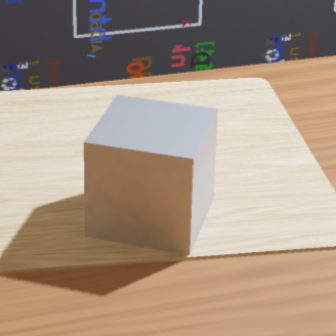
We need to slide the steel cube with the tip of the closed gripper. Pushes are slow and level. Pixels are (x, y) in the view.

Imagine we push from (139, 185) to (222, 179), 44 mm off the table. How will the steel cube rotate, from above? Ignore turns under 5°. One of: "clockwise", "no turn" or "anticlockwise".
anticlockwise
